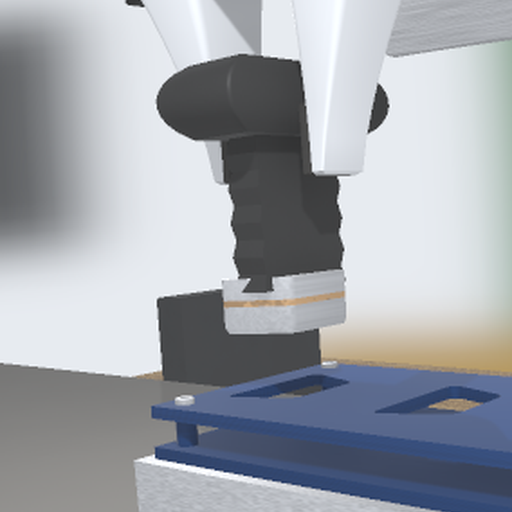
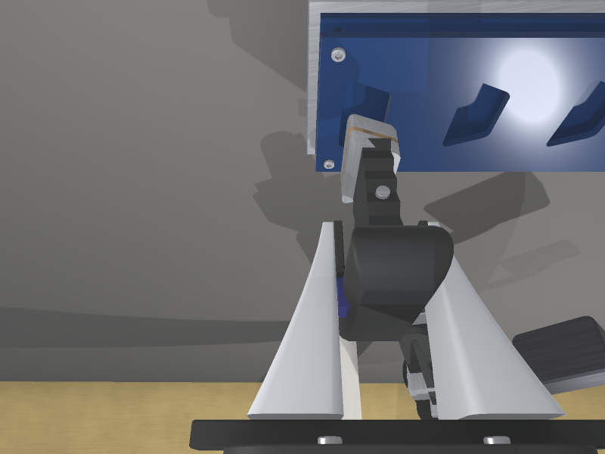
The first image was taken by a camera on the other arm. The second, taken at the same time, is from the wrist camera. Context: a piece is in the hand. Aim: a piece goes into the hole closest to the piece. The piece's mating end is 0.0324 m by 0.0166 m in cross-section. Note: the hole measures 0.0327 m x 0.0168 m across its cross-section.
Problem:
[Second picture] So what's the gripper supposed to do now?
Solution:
It's lined up and straight, so guide it straight in.

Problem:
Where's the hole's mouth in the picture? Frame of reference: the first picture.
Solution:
(298, 387)

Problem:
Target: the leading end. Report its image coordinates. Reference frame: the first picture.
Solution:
(295, 326)

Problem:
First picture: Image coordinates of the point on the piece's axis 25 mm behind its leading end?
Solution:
(288, 221)

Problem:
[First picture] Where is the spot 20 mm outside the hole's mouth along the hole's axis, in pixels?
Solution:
(293, 304)

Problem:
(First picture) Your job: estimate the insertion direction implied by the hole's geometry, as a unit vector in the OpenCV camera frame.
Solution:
[0.07, 0.98, 0.19]

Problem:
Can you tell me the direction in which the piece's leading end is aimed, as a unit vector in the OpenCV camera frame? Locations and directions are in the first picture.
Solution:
[0.07, 0.98, 0.19]

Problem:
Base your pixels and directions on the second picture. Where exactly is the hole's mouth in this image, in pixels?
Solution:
(364, 116)

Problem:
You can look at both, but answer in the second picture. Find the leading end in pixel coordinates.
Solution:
(367, 146)

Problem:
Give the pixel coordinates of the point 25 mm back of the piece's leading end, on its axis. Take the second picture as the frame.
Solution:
(373, 206)

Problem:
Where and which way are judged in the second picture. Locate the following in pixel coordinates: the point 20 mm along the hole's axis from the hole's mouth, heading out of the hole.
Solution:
(368, 158)

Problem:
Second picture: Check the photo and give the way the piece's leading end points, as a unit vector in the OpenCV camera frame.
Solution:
[0.00, -0.86, 0.51]

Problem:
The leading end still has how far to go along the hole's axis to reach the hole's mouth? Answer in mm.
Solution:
15 mm

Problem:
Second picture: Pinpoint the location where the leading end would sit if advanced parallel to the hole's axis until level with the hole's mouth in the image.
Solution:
(364, 116)

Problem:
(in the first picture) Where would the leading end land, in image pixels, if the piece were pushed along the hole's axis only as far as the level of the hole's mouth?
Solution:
(298, 387)
